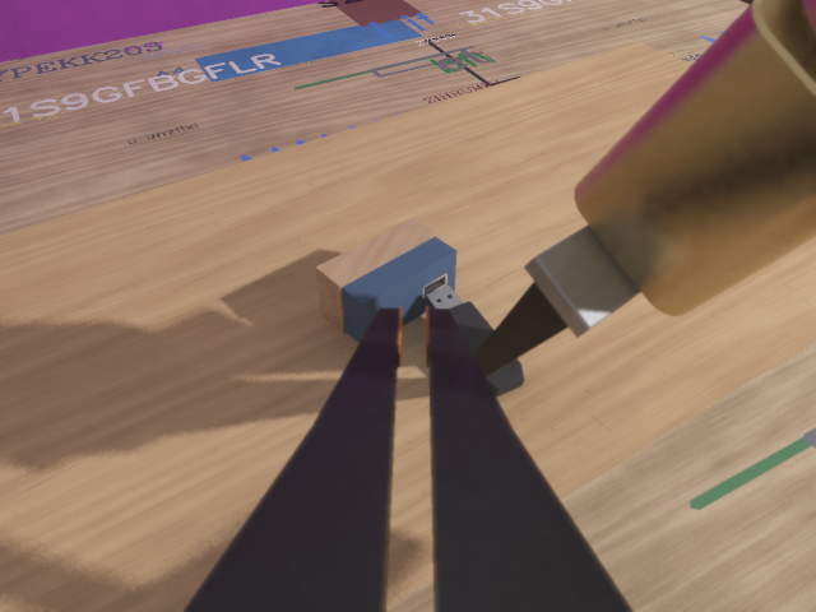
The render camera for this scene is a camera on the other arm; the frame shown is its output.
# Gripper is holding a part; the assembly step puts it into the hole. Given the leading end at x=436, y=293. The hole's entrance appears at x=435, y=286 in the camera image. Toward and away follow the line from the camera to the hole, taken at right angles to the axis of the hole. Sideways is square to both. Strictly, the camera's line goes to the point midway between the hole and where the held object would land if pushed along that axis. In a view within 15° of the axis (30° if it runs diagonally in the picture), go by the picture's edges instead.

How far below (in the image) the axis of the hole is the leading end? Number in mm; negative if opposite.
+2.0
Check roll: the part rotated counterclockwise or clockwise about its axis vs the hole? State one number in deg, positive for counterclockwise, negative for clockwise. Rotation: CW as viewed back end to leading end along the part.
-1
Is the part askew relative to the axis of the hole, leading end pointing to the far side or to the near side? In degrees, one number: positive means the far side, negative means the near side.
+1
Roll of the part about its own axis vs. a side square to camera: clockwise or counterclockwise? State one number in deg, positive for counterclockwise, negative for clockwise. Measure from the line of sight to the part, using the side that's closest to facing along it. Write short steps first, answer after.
Across its leading end, its midline runs from x=424, y=297 to x=448, y=288
Square to the camera, that would run from x=425, y=301 to x=448, y=284
So it's rolled about 30° clockwise
Answer: -30
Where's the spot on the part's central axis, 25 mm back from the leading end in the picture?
x=469, y=334
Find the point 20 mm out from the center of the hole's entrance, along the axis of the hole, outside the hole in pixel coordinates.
x=468, y=309
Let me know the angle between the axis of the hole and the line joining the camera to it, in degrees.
57°
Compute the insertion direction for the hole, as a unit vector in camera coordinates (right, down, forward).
[-0.66, -0.50, 0.56]
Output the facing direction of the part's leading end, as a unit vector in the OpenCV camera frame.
[-0.50, -0.68, 0.54]
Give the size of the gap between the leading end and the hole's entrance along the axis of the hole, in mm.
3.7 mm
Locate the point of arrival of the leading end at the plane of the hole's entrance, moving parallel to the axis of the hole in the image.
x=430, y=288
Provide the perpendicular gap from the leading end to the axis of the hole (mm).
2.4 mm
